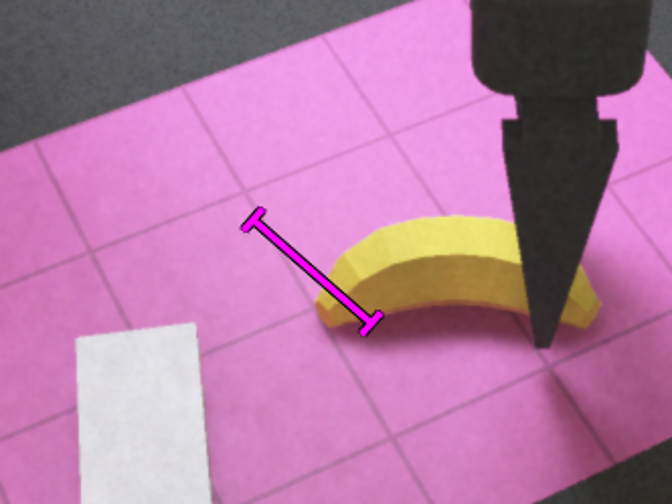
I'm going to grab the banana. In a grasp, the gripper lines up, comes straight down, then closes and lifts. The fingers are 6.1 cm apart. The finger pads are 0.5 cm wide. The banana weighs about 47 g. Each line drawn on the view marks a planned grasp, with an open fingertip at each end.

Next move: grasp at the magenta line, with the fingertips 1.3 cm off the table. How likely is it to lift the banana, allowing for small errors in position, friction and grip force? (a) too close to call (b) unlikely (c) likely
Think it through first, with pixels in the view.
Open fingertips: (253, 219) and (371, 323)
Way in: clear.
The fingers overlap it by 0.7 cm from their tips.
They only catch its edge, so the first finger pushes it aside.
Answer: b
